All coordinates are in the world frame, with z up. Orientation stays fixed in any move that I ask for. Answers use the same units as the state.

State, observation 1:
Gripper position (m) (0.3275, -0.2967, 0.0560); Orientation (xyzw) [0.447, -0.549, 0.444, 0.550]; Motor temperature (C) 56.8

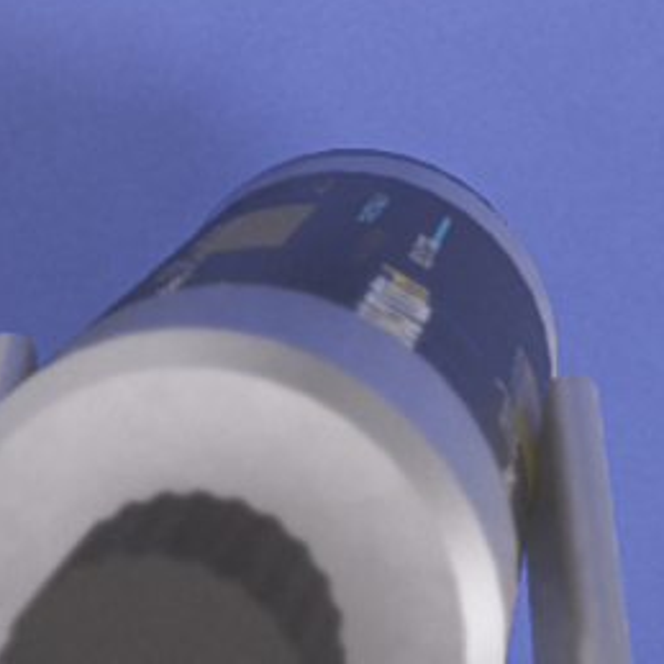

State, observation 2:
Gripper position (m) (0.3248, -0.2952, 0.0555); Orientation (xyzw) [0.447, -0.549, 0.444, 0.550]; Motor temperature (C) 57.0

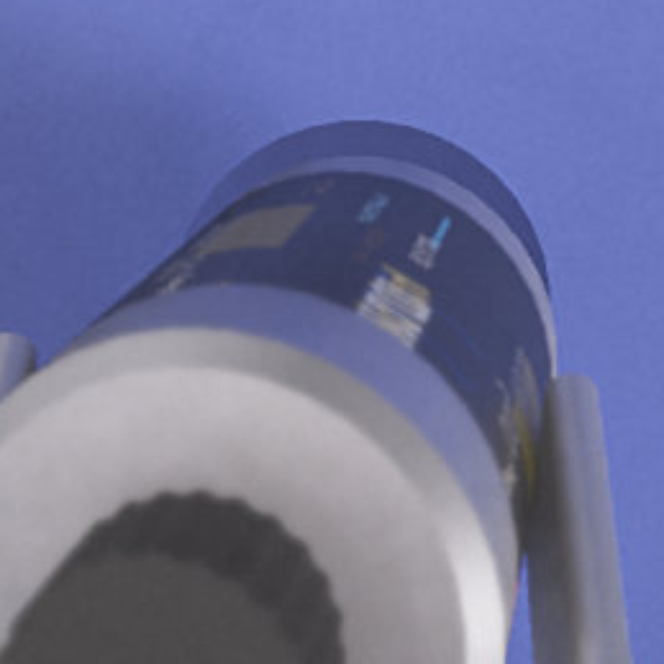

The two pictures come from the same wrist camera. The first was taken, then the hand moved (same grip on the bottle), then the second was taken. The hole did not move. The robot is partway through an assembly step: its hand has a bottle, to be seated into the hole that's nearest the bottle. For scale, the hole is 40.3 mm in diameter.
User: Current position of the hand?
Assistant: (0.3248, -0.2952, 0.0555)
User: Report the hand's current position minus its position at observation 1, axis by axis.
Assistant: (-0.0027, 0.0015, -0.0005)
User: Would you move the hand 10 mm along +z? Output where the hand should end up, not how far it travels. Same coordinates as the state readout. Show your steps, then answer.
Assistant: Now at (0.3248, -0.2952, 0.0555)
Move by (0.0000, 0.0000, 0.0100)
x: 0.3248 + 0.0000 = 0.3248
y: -0.2952 + 0.0000 = -0.2952
z: 0.0555 + 0.0100 = 0.0655
=> (0.3248, -0.2952, 0.0655)
